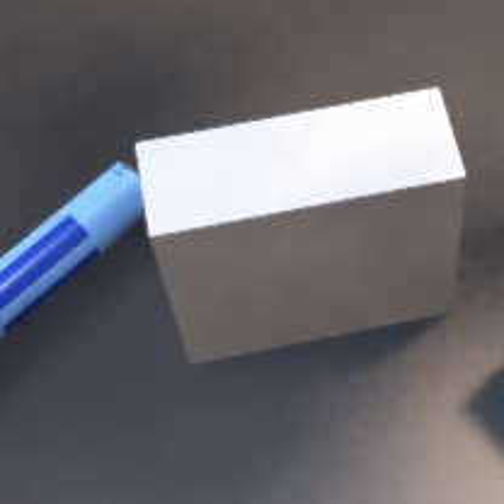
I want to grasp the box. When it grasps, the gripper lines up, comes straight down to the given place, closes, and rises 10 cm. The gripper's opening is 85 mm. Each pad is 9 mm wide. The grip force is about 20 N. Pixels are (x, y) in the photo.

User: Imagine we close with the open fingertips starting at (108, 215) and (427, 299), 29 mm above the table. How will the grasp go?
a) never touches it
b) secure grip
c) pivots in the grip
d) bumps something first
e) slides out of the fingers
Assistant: b
